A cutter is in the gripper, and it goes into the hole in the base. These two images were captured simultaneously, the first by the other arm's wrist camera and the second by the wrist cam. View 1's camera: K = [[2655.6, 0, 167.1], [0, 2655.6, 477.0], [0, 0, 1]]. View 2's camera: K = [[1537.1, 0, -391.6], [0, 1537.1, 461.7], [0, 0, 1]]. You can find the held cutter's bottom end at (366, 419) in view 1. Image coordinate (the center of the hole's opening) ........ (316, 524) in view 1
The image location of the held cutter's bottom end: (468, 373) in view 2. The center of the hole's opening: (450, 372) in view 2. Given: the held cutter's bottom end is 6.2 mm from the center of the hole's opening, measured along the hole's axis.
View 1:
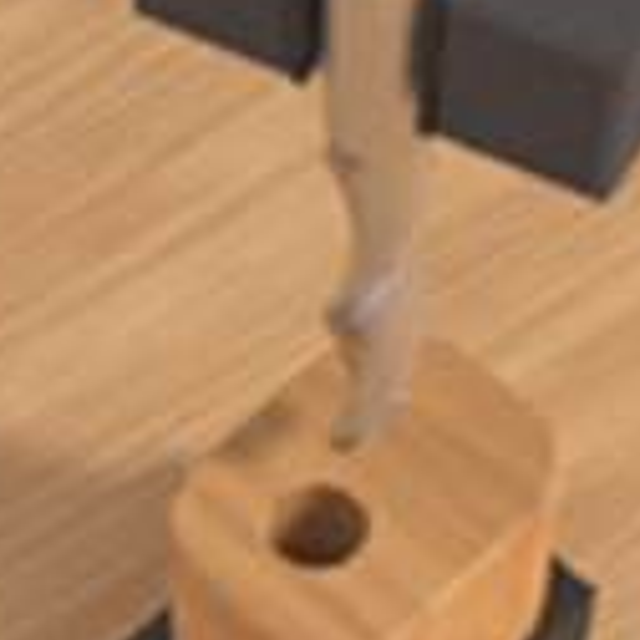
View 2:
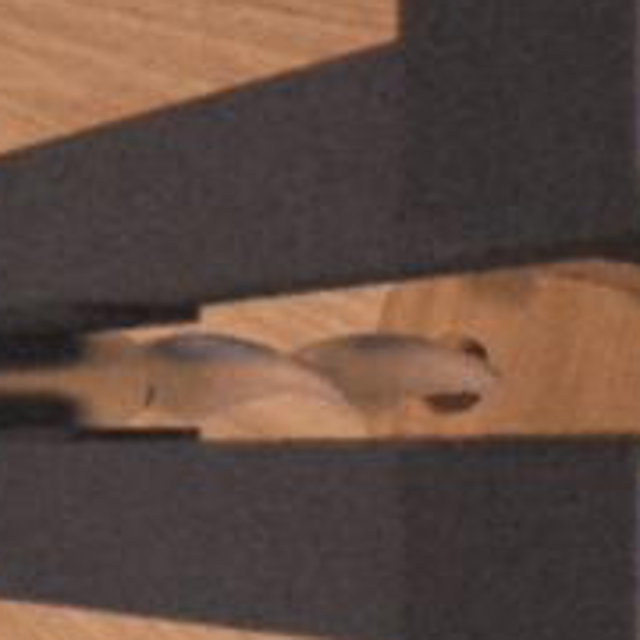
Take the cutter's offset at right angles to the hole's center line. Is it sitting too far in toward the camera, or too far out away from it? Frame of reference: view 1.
Too far out away from it
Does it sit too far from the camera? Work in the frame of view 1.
Yes.
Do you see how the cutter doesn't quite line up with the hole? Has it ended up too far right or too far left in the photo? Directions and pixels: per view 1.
It's ended up too far right.
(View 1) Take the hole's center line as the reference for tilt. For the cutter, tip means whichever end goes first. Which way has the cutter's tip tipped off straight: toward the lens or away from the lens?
Away from the lens, by 3°.
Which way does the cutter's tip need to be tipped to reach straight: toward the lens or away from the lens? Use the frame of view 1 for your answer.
Toward the lens, by 3°.
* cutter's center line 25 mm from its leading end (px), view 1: (374, 239)
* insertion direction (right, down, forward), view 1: [0.03, 0.54, 0.84]
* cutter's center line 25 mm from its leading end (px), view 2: (255, 377)
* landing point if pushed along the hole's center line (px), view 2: (515, 373)
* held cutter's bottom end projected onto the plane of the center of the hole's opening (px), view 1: (364, 462)
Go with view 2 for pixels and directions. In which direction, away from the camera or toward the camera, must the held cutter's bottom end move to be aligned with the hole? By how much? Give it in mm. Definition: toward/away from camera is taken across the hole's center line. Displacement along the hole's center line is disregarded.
7.2 mm away
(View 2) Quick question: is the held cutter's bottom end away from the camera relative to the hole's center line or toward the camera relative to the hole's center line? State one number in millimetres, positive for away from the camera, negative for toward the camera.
-7.2
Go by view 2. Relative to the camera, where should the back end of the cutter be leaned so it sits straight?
Toward the camera
